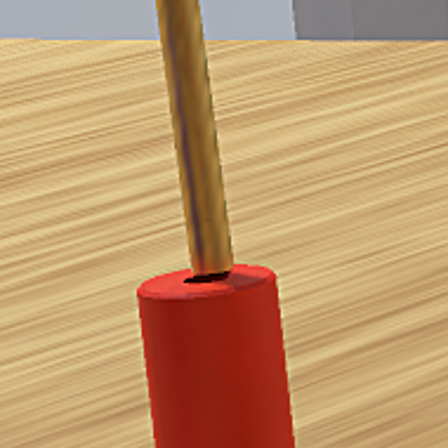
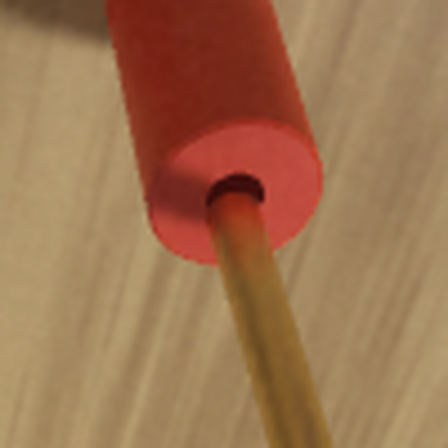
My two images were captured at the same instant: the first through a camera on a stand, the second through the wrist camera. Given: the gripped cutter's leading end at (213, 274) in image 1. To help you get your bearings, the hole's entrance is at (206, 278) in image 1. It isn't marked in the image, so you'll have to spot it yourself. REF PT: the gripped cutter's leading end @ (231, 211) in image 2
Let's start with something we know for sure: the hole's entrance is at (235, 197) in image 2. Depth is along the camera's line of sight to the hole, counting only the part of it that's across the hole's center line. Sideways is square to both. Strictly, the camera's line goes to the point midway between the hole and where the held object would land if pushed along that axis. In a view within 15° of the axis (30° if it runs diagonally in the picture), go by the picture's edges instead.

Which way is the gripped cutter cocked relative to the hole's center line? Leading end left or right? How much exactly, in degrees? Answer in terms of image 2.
left, 1°
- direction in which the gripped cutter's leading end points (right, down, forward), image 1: [0.12, 0.98, 0.15]
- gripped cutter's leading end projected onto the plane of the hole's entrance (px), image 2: (231, 209)
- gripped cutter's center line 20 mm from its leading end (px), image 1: (185, 60)
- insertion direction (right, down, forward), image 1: [0.09, 0.98, 0.17]
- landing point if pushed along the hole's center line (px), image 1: (214, 276)
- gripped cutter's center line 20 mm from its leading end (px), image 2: (284, 389)
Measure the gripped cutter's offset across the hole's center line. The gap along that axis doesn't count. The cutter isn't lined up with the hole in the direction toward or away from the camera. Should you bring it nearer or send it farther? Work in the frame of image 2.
Nearer
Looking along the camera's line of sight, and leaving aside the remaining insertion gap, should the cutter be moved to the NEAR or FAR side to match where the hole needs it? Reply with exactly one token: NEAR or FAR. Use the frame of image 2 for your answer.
NEAR
